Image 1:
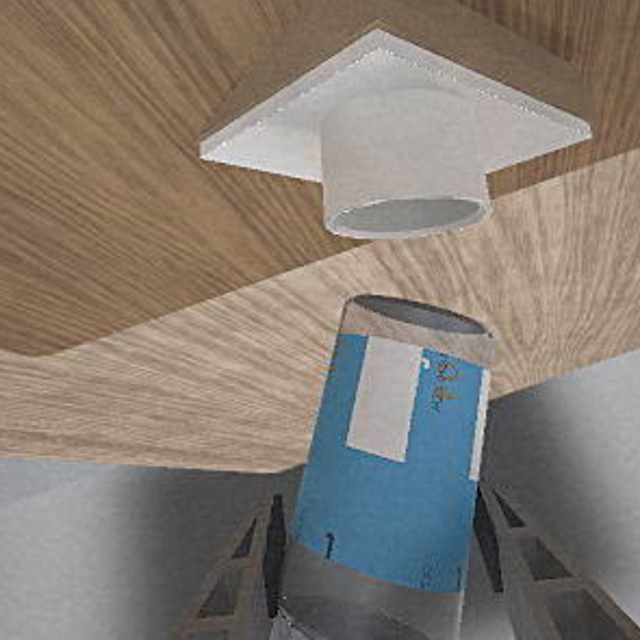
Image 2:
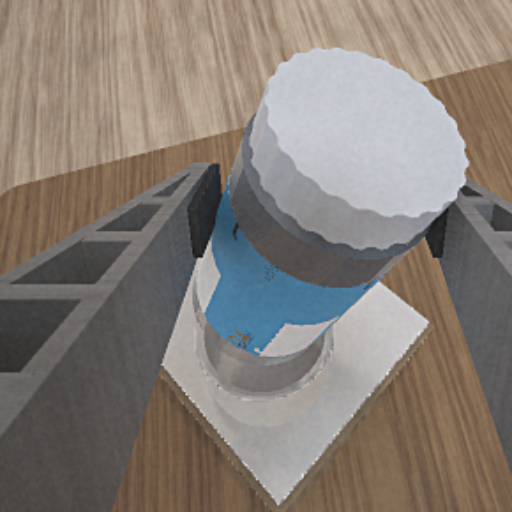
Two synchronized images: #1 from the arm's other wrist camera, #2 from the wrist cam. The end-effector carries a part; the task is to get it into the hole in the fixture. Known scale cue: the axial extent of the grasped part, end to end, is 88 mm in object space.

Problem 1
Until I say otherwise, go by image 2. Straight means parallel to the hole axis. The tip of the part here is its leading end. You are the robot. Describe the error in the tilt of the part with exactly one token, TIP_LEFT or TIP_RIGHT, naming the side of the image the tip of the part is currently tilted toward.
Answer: TIP_LEFT
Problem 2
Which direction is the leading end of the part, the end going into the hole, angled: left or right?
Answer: left
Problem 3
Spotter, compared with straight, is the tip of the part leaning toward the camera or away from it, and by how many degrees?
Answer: Away from the camera, 6°
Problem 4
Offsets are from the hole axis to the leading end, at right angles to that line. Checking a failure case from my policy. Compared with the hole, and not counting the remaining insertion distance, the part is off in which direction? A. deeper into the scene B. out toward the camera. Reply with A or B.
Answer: B
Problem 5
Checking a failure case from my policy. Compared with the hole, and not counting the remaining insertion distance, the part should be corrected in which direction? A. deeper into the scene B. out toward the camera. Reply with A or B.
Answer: A
